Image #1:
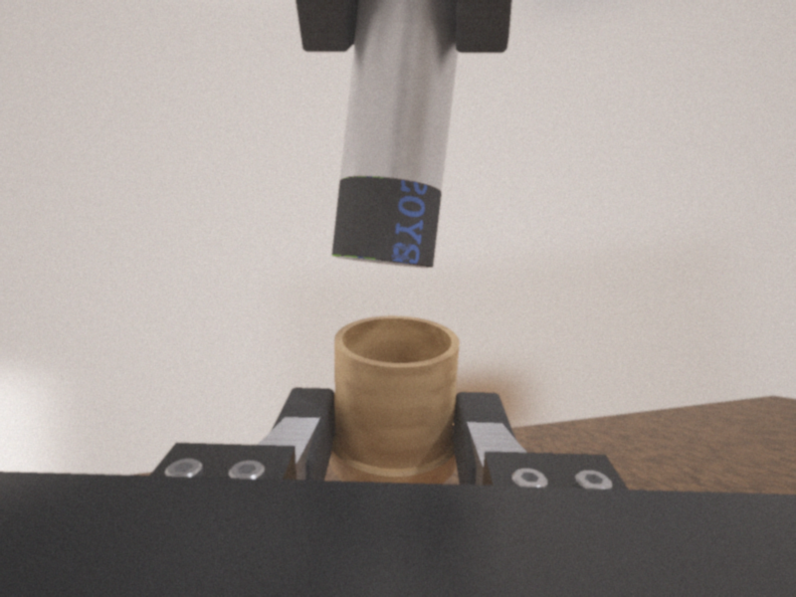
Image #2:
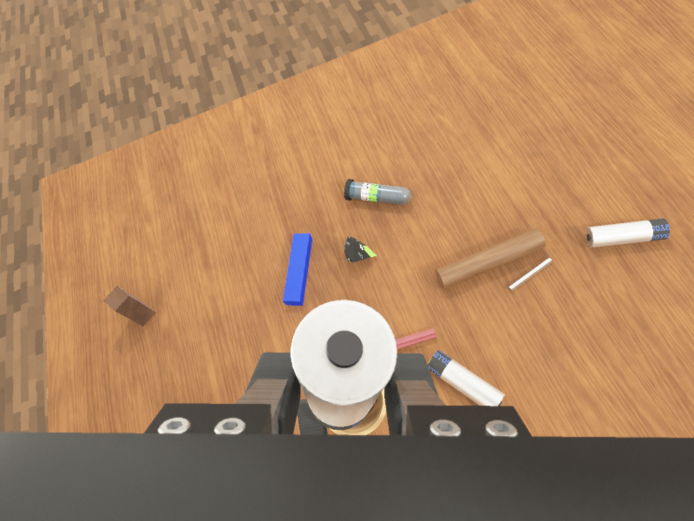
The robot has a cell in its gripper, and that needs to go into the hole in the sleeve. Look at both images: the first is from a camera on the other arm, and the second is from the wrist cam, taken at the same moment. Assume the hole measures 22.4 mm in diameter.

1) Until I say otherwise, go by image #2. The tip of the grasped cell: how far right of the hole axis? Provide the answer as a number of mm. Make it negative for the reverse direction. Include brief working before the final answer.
Tip at [340, 397], hole at [352, 401]
Gap along the axis ≈ 14.6 mm
Pushed straight in, it lands at [340, 389]
Its miss has a component of 11.9 px left
Scale that way ≈ 2.73 px/mm
Offset = 11.9 / 2.73 = 4.4 mm
=> -4.4

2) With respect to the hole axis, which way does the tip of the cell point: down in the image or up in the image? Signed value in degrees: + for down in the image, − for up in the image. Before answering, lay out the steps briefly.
Tip at [340, 397]
50 mm back along its center line: [342, 369]
If it were straight, that would be at [337, 439]
The difference has a component of 68.5 px up in the image
At about 4.42 px/mm, that's 68.5 / 4.42 = 15.5 mm
Its rear end leans asin(15.5 / 50) = 18° that way, so its tip points down in the image
=> 18

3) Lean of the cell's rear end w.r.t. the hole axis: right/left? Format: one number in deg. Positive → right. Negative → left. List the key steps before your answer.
Tip at [340, 397]
50 mm back along its center line: [342, 369]
If it were straight, that would be at [337, 439]
The difference has a component of 5.1 px right
At about 4.3 px/mm, that's 5.1 / 4.3 = 1.2 mm
Its rear end leans asin(1.2 / 50) = 1° that way, so its tip points left
=> 1

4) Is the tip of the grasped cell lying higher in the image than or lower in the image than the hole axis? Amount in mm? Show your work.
Tip at [340, 397], hole at [352, 401]
Gap along the axis ≈ 14.6 mm
Pushed straight in, it lands at [340, 389]
Its miss has a component of 12.1 px up in the image
Scale that way ≈ 2.79 px/mm
Offset = 12.1 / 2.79 = 4.3 mm
=> 4.3 mm higher
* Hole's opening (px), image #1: [397, 338]
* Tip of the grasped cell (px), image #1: [382, 262]
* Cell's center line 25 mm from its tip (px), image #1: [396, 140]
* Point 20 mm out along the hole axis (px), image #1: [400, 243]
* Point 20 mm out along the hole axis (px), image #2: [353, 414]
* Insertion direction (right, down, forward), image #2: [0.00, 0.10, 1.00]
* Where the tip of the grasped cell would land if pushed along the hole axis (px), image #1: [381, 328]

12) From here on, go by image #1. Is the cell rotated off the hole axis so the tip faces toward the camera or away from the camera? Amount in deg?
17° toward

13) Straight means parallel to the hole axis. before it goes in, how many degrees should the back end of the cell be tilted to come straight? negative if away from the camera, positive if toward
+17°
